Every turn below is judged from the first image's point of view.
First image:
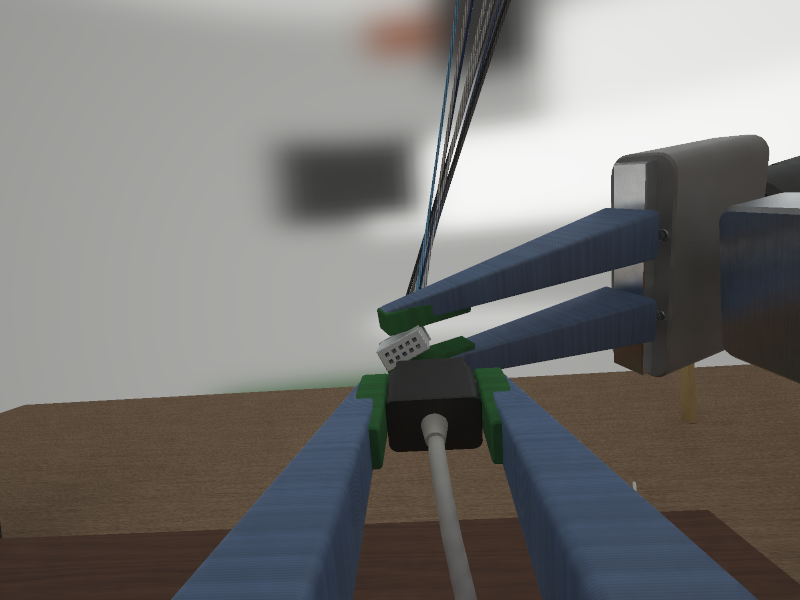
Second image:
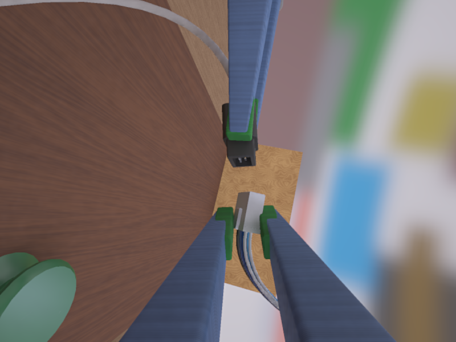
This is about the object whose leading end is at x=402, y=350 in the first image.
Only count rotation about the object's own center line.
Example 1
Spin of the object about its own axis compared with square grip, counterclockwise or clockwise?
counterclockwise
